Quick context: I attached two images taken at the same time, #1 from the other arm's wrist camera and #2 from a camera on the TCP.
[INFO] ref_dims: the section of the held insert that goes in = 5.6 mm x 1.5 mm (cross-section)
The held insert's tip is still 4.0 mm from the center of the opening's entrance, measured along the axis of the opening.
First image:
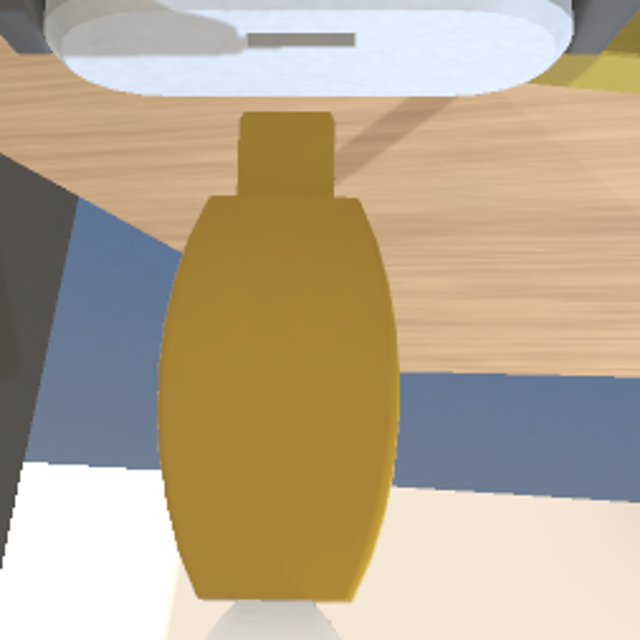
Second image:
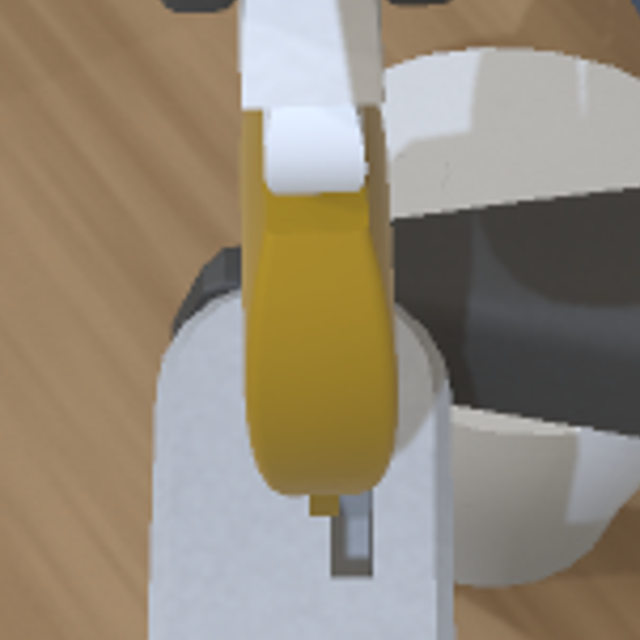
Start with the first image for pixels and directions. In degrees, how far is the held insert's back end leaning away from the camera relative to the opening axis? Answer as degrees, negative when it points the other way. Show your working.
Tip at (287, 115)
20 mm back along its center line: (279, 453)
If it were straight, that would be at (287, 451)
The difference has a component of 2.3 px farther from the camera
At about 2.72 px/mm, that's 2.3 / 2.72 = 0.8 mm
Its back end leans asin(0.8 / 20) = 2° that way, so its tip points closer to the camera
Final answer: +2
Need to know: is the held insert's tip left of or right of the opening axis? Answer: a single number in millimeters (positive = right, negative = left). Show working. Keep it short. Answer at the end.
Tip at (287, 115), opening at (301, 39)
Gap along the axis ≈ 4.0 mm
Pushed straight in, it lands at (287, 50)
Its miss has a component of 13.4 px left
Scale that way ≈ 16.96 px/mm
Offset = 13.4 / 16.96 = 0.8 mm
Final answer: -0.8
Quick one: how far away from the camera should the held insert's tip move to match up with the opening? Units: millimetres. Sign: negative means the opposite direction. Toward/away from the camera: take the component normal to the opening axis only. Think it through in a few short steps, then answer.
The first image: tip at (287, 115), opening at (301, 39)
The second image: tip at (323, 472), opening at (352, 523)
Let g be the gap along the axis, d the offset away from the first image's camera, and s the offset to the right in the first image
s ≈ -0.8 mm
In the first image it looks 4.3 mm out along the axis: 0.93 g + 0.37 d = 4.3
In the second image it looks -1.7 mm across the axis (right is positive): -1.0 d + 0.06 s = -1.7
Solving: g = 4.0 mm, d = 1.7 mm
Final answer: -1.7
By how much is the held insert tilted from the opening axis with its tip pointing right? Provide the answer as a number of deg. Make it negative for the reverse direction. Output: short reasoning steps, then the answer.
Tip at (287, 115)
20 mm back along its center line: (279, 453)
If it were straight, that would be at (287, 451)
The difference has a component of 7.6 px left
At about 17.53 px/mm, that's 7.6 / 17.53 = 0.4 mm
Its back end leans asin(0.4 / 20) = 1° that way, so its tip points right
Final answer: +1
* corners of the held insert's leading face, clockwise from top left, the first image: (244, 111), (330, 112), (330, 118), (246, 118)
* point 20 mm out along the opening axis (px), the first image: (301, 376)
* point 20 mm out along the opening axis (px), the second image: (367, 326)
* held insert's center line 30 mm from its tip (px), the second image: (313, 125)
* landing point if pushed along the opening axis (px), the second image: (321, 508)
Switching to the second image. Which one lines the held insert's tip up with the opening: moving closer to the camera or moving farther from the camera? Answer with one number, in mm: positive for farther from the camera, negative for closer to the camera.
-0.7
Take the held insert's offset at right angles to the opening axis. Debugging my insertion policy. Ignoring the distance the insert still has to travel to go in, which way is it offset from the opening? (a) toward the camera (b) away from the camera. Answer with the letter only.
b
